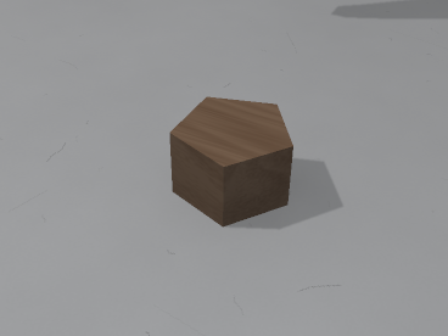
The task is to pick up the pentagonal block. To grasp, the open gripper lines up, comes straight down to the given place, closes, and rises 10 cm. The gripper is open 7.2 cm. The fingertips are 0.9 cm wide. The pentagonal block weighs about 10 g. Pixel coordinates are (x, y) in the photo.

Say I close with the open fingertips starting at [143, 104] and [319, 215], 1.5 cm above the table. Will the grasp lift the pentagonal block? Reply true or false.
true
